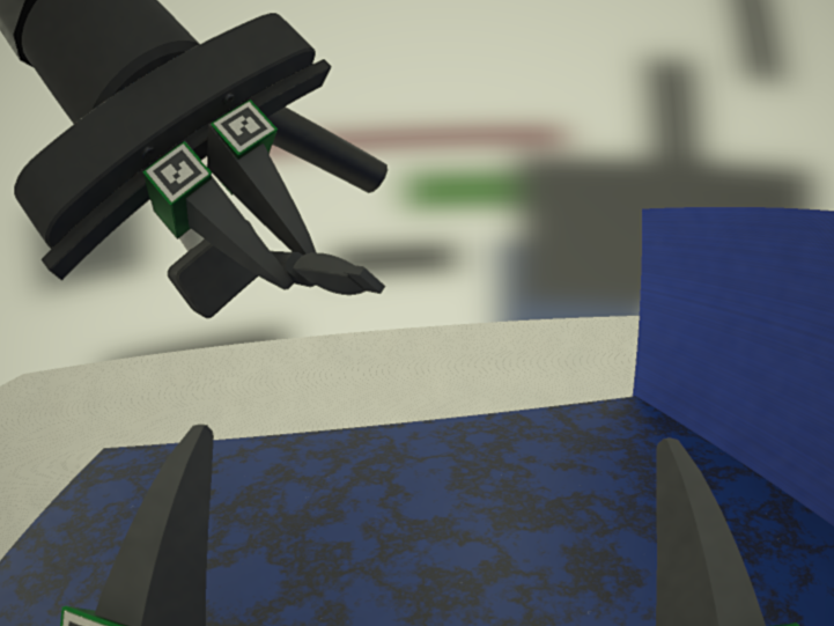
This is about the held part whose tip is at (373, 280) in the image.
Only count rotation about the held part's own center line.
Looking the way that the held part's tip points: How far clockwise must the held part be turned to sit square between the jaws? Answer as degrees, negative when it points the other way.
-16.8
